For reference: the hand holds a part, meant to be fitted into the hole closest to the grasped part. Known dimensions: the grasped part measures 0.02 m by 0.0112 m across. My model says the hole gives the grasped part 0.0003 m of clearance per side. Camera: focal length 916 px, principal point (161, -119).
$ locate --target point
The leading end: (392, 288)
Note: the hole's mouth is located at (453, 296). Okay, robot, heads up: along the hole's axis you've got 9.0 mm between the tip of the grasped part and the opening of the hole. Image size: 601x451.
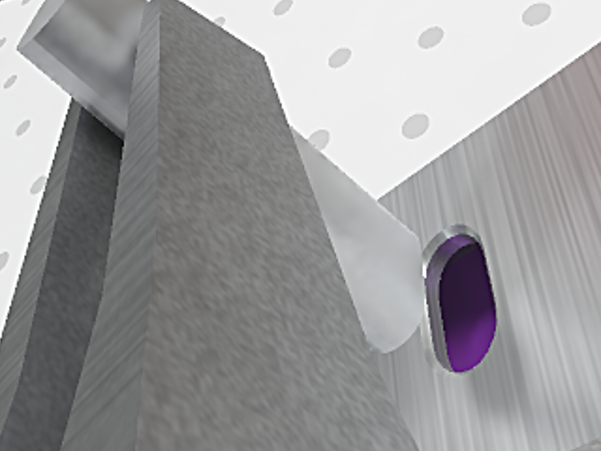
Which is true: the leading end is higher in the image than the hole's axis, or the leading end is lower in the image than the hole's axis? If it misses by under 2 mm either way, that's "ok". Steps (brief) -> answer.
Leading end at (392, 288), hole at (453, 296)
Gap along the axis ≈ 9.0 mm
Pushed straight in, it lands at (440, 317)
Its miss has a component of 24.6 px down in the image
Scale that way ≈ 7.23 px/mm
Offset = 24.6 / 7.23 = 3.4 mm
So: lower
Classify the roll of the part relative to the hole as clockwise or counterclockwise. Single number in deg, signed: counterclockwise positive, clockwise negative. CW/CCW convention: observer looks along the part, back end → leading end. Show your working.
Across its leading end, its midline runs from (363, 307) to (423, 269)
Matched to the hole, that would run from (363, 304) to (423, 272)
So it's rolled about 5° counterclockwise
So: 5
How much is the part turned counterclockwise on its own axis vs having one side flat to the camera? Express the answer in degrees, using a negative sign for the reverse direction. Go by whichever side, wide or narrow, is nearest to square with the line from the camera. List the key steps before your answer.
Across its leading end, its midline runs from (363, 307) to (423, 269)
Square to the camera, that would run from (368, 321) to (416, 256)
So it's rolled about 33° clockwise
So: -33
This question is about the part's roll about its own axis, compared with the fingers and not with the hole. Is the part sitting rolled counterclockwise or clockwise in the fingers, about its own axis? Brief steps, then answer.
Across its leading end, its midline runs from (363, 307) to (423, 269)
Square in the fingers, that would run from (363, 310) to (422, 266)
So it's rolled about 6° clockwise
So: clockwise
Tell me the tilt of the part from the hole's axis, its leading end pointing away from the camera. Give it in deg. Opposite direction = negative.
-4
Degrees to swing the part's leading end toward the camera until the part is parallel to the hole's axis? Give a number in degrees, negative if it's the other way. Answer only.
-4
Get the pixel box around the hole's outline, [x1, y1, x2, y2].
[419, 231, 491, 369]
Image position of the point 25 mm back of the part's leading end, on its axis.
(264, 178)
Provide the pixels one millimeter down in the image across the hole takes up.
7.2
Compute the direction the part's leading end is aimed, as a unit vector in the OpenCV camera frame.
[0.74, 0.66, 0.13]
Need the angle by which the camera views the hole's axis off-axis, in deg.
50
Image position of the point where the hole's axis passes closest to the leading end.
(406, 268)
